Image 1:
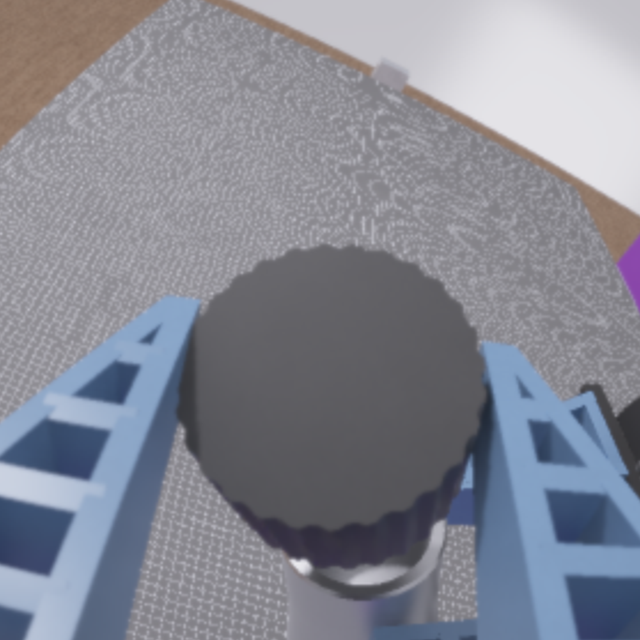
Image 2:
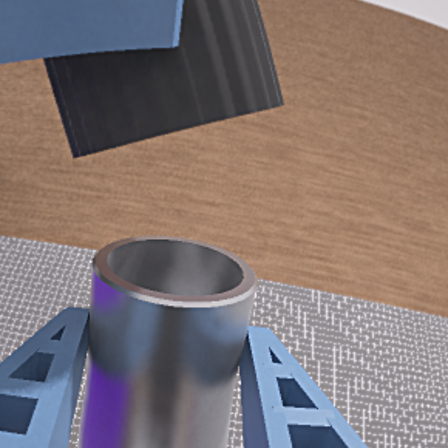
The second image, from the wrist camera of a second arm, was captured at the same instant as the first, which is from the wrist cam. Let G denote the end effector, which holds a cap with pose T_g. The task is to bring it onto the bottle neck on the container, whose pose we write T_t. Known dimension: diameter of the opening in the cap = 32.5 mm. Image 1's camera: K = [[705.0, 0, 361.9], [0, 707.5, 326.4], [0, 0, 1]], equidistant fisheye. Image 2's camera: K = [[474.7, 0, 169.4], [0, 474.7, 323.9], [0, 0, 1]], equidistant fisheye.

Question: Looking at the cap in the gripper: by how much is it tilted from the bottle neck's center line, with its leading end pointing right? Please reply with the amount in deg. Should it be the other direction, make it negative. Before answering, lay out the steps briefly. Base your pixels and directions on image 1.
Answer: Leading end at [344, 448]
20 mm back along its center line: [332, 396]
If it were straight, that would be at [341, 348]
The difference has a component of 8.6 px left
At about 7.73 px/mm, that's 8.6 / 7.73 = 1.1 mm
Its tail end leans asin(1.1 / 20) = 3° that way, so its leading end points right
=> 3
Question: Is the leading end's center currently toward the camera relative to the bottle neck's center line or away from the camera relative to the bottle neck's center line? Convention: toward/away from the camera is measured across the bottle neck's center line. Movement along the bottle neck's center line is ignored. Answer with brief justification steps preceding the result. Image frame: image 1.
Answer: Image 1: leading end at [344, 448], bottle neck at [362, 524]
Image 2: leading end at [177, 127], bottle neck at [176, 264]
Let g be the gap along the axis, d the offset away from image 1's camera, and s the offset to the right in image 1
s ≈ -2.9 mm
In image 1 it looks 11.5 mm out along the axis: 0.57 g + 0.82 d + 0.02 s = 11.5
In image 2 it looks 23.6 mm out along the axis: 0.92 g - 0.01 d - 0.39 s = 23.6
Solving: g = 24.4 mm, d = -2.9 mm
=> toward
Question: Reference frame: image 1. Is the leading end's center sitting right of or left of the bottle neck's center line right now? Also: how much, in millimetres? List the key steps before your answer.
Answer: Leading end at [344, 448], bottle neck at [362, 524]
Gap along the axis ≈ 24.3 mm
Pushed straight on, it lands at [346, 538]
Its miss has a component of 16.2 px left
Scale that way ≈ 5.6 px/mm
Offset = 16.2 / 5.6 = 2.9 mm
=> left, 2.9 mm
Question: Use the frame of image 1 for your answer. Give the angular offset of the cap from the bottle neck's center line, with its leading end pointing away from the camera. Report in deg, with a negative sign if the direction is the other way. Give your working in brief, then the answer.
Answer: Leading end at [344, 448]
20 mm back along its center line: [332, 396]
If it were straight, that would be at [341, 348]
The difference has a component of 39.3 px toward the camera
At about 5.26 px/mm, that's 39.3 / 5.26 = 7.5 mm
Its tail end leans asin(7.5 / 20) = 22° that way, so its leading end points away from the camera
=> 22
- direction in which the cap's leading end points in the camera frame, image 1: [0.05, 0.48, 0.87]
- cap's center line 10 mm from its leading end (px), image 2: [162, 73]
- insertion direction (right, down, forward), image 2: [-0.12, 0.86, 0.50]
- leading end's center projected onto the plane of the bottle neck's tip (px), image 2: [162, 256]
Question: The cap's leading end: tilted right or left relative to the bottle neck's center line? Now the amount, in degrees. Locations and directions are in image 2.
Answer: right, 22°
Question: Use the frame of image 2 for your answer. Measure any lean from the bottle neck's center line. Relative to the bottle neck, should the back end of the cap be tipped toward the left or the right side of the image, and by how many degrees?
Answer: Toward the right side, 22 degrees
